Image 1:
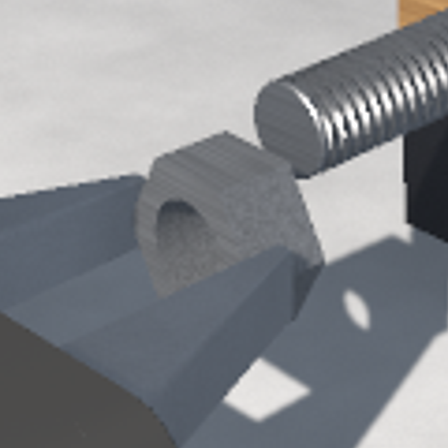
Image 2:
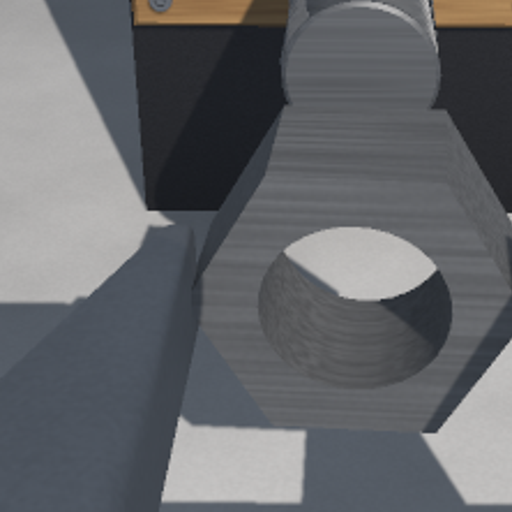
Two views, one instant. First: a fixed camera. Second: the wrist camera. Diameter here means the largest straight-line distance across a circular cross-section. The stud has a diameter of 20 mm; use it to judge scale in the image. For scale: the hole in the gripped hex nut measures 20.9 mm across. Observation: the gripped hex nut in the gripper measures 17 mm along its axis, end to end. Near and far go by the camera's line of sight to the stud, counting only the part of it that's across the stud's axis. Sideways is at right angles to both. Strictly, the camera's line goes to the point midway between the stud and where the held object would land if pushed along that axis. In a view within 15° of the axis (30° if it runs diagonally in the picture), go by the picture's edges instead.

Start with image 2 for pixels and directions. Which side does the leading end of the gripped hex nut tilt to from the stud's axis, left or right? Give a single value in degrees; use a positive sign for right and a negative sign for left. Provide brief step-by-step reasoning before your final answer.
Leading end at (364, 227)
10 mm back along its center line: (358, 274)
If it were straight, that would be at (364, 274)
The difference has a component of 5.3 px left
At about 8.89 px/mm, that's 5.3 / 8.89 = 0.6 mm
Its back end leans asin(0.6 / 10) = 3° that way, so its leading end points right
So: +3
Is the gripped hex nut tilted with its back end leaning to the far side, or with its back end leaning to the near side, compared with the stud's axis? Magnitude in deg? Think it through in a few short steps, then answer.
If it were straight, the gripped hex nut would be seen about 31° from end-on
It's seen about 32° from end-on
Its back end leans 32 - 31 = 1° to the far side, so its leading end points to the near side
So: 1 degree to the far side
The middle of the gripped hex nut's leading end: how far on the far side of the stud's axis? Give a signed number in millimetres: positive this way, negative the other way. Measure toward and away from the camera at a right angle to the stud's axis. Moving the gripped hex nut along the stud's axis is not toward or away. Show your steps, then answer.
Image 2: leading end at (364, 227), stud at (361, 77)
Image 1: leading end at (261, 224), stud at (286, 131)
Let g be the gap along the axis, d the offset away from image 2's camera, and s the offset to the right in image 2
s ≈ 0.4 mm
In image 2 it looks 17.9 mm out along the axis: 0.41 g + 0.91 d = 17.9
In image 1 it looks 11.1 mm out along the axis: 0.79 g + 0.33 d - 0.52 s = 11.1
Solving: g = 7.5 mm, d = 16.3 mm
So: +16.3
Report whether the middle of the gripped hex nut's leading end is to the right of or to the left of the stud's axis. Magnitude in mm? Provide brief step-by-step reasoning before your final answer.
Leading end at (364, 227), stud at (361, 77)
Gap along the axis ≈ 7.6 mm
Pushed straight on, it lands at (364, 195)
Its miss has a component of 3.0 px right
Scale that way ≈ 8.12 px/mm
Offset = 3.0 / 8.12 = 0.4 mm
So: 0.4 mm right
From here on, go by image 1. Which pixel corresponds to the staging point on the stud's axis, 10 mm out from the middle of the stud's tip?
(247, 148)
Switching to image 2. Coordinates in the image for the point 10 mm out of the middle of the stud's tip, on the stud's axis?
(361, 114)
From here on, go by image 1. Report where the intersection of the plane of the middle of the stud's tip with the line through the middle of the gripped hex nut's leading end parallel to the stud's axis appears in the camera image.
(291, 210)
